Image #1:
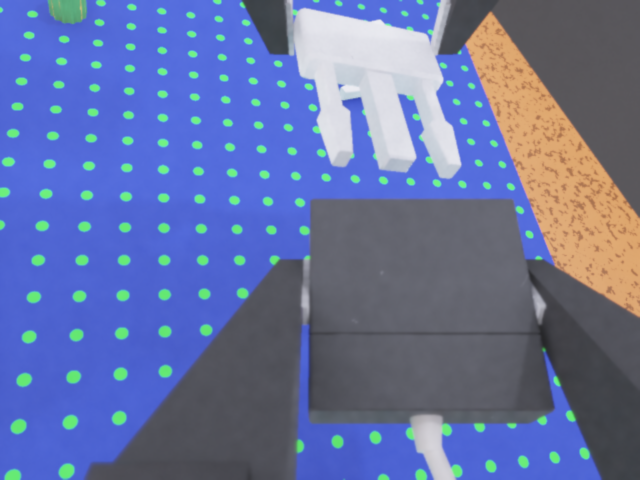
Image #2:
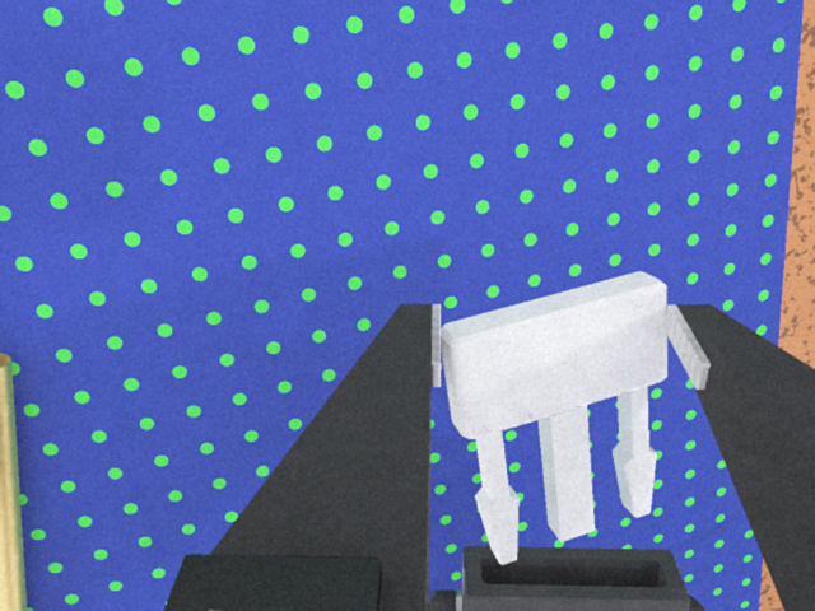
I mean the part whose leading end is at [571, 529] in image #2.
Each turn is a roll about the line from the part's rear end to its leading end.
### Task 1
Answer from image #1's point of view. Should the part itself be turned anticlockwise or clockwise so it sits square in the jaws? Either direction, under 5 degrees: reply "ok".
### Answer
anticlockwise
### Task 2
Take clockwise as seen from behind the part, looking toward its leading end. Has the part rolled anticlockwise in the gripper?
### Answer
yes
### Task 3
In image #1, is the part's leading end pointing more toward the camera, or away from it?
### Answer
toward
